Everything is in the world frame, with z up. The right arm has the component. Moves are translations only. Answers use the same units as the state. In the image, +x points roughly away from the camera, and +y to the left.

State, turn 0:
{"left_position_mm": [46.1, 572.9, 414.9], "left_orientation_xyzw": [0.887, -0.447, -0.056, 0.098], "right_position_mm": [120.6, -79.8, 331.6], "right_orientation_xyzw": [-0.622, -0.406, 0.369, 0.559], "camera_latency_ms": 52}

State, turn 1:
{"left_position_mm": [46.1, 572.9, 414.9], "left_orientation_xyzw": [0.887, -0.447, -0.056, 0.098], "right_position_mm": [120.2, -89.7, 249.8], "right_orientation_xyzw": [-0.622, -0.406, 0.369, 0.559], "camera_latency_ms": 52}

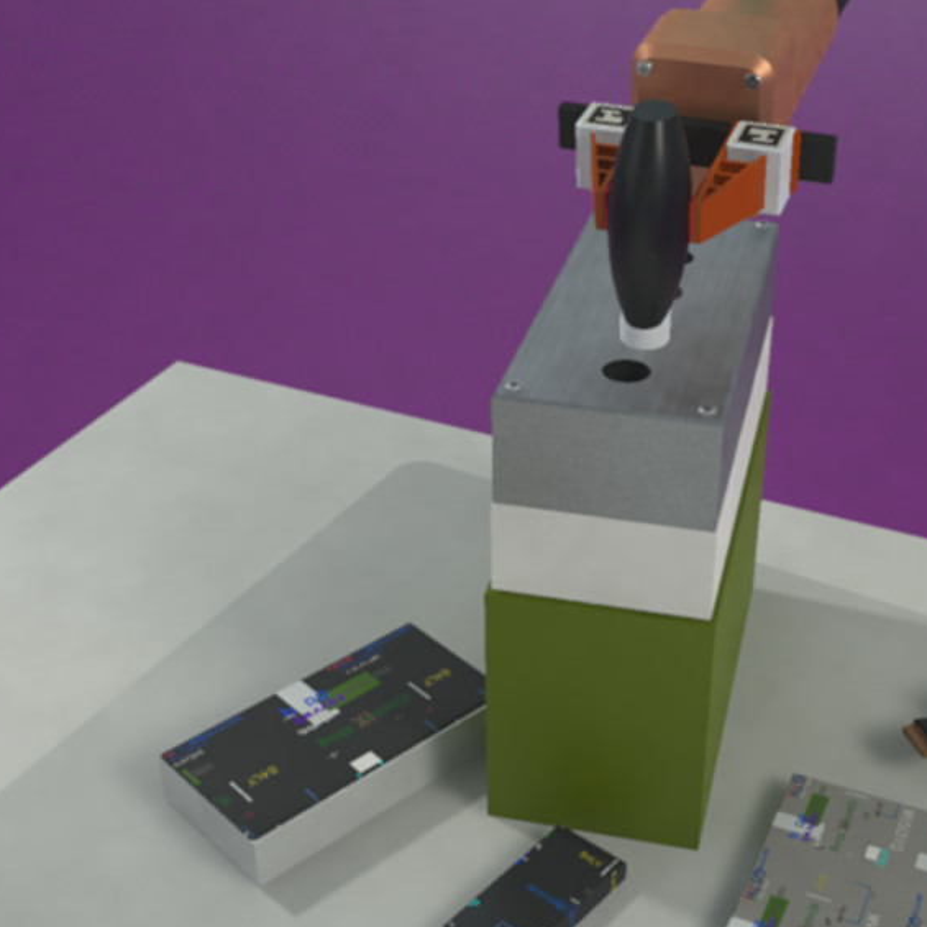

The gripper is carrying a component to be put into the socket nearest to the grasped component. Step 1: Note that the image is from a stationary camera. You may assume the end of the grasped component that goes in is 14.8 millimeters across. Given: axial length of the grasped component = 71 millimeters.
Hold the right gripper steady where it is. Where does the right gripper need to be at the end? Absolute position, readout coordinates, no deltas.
[120.2, -89.7, 249.8]
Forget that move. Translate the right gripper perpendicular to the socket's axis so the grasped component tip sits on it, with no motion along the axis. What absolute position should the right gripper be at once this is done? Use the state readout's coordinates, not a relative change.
[125.3, -85.3, 249.8]
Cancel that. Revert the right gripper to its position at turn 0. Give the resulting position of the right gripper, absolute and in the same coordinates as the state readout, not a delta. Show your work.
Now at [120.2, -89.7, 249.8]
Move by [0.4, 9.9, 81.8]
x: 120.2 + 0.4 = 120.6
y: -89.7 + 9.9 = -79.8
z: 249.8 + 81.8 = 331.6
=> [120.6, -79.8, 331.6]
